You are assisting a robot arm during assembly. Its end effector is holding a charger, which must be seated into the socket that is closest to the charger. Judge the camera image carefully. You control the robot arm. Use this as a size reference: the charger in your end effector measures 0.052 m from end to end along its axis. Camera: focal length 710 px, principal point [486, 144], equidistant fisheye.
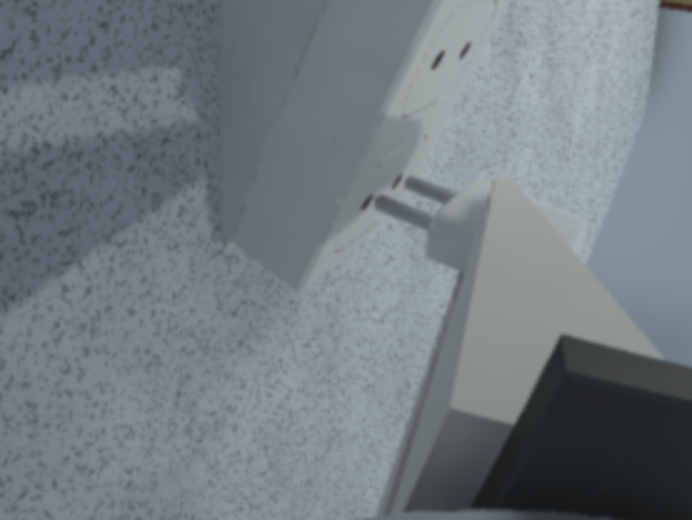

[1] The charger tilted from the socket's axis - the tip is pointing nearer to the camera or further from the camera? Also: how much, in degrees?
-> 6° further

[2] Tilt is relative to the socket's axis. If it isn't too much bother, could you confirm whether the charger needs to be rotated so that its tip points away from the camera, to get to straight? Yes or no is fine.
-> No

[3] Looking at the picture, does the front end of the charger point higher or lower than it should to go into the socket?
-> lower

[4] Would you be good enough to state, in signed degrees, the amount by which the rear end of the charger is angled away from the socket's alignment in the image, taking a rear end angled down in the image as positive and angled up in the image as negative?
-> -11°

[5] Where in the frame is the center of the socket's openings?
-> [382, 192]

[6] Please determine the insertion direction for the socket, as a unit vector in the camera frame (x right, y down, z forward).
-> [-0.83, -0.53, 0.14]

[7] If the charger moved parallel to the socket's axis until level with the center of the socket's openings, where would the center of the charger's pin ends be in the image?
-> [385, 185]

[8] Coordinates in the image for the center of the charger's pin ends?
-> [392, 191]

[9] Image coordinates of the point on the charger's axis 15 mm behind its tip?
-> [442, 211]

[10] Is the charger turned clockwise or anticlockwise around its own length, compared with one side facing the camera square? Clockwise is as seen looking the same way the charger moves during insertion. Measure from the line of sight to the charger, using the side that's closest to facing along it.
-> anticlockwise

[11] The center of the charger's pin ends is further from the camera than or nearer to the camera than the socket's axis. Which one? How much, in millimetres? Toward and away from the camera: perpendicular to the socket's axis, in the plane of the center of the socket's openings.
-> Can't tell exactly from this view: somewhere between 9 mm nearer and 4 mm further. I'd look again from closer, or from another side.

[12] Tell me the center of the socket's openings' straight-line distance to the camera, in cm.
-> 19.5 cm
